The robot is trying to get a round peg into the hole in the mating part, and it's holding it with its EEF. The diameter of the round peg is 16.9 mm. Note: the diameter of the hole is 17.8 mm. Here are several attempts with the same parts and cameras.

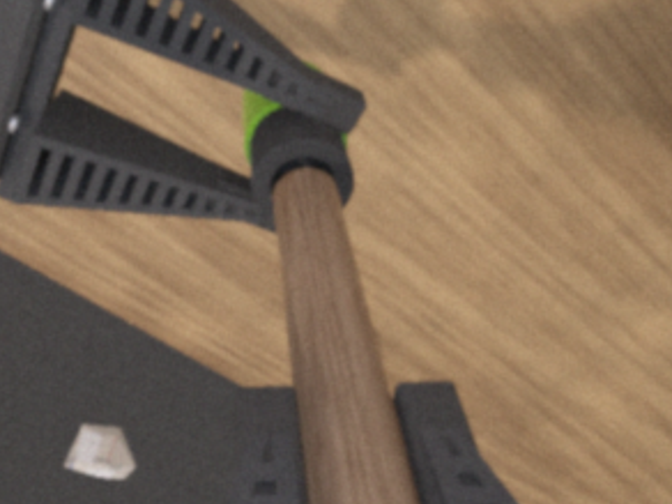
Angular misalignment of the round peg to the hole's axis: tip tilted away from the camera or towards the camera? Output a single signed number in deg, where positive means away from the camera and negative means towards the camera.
0

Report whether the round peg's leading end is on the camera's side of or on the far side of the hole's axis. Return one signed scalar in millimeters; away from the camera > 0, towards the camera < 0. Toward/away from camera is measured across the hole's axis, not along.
0.0
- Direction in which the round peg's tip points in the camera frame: [-0.05, -0.57, 0.82]

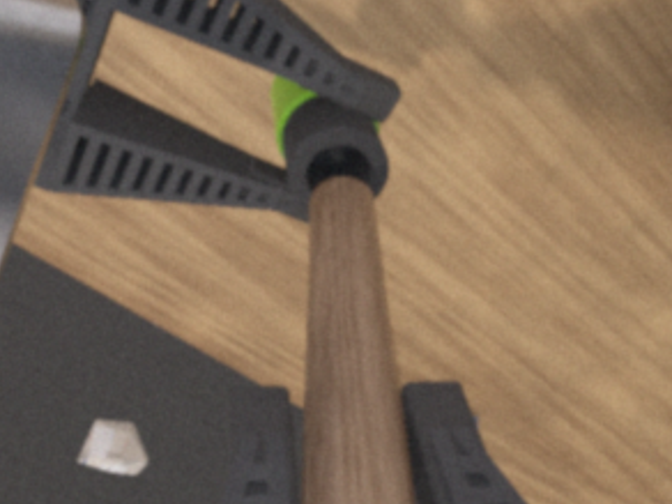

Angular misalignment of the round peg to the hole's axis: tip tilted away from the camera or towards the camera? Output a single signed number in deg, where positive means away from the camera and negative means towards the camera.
4

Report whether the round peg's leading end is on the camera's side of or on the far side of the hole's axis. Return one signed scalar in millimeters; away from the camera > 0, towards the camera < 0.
4.6
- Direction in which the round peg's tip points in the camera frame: [0.06, -0.54, 0.84]
